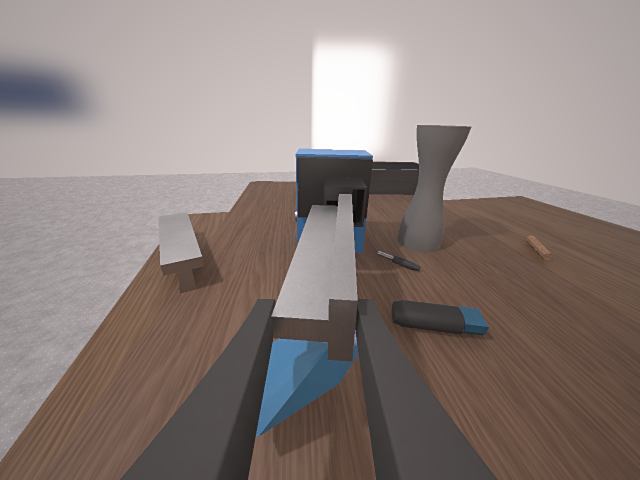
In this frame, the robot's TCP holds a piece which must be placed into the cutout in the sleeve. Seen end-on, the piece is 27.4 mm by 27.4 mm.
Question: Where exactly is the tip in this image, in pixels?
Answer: (331, 212)
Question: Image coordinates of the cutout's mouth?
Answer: (344, 207)
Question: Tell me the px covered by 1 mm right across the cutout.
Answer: 1.3
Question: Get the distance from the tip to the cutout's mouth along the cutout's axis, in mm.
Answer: 9.9 mm
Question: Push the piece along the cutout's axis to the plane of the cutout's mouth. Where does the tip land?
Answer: (330, 207)
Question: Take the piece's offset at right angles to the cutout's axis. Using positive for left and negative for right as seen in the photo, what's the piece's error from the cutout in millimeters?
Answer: +10.2 mm
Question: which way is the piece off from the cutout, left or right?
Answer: left
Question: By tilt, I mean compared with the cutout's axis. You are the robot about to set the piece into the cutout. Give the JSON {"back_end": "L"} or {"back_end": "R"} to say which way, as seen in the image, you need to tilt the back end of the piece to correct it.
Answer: {"back_end": "R"}
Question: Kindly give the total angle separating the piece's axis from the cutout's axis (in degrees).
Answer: 6°
